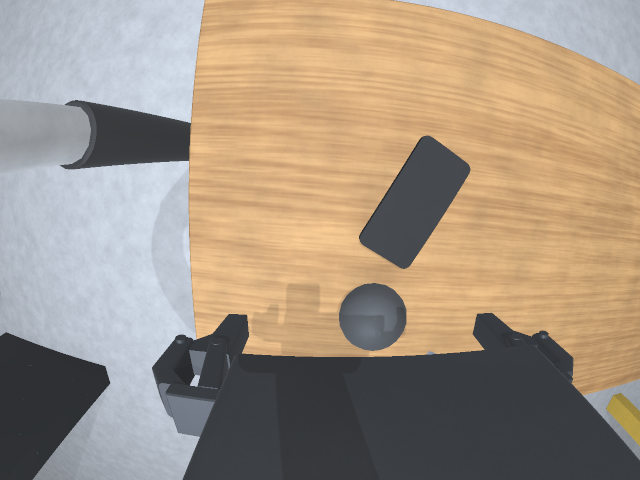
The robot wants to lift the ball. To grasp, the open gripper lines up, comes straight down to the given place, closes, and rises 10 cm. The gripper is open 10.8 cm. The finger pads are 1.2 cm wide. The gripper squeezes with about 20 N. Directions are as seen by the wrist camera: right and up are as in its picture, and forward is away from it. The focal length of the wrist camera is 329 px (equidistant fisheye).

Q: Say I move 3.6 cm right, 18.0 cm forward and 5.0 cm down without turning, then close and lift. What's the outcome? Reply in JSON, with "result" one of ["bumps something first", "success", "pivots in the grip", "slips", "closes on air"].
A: {"result": "slips"}

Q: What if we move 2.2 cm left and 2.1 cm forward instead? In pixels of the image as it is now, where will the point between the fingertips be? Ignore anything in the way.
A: [318, 318]

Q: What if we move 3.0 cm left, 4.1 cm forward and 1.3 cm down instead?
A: [305, 331]

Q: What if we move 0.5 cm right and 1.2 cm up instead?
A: [377, 301]

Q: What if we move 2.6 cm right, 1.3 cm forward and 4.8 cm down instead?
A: [407, 404]
